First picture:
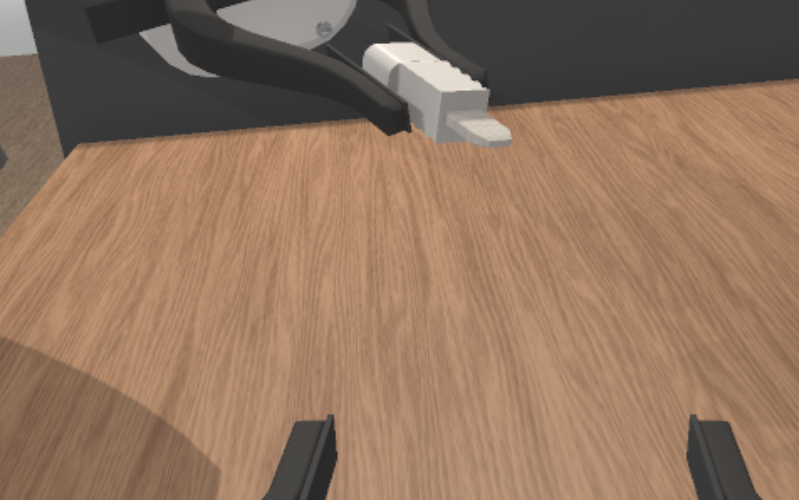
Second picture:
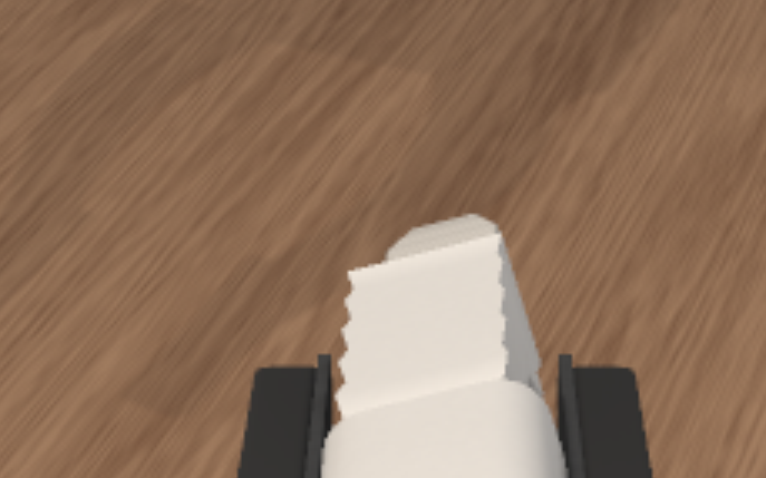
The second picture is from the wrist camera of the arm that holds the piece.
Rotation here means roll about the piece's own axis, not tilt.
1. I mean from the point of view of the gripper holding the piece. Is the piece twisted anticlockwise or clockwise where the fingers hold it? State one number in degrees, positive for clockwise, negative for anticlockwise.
-16

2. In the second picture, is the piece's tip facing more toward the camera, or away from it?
Away
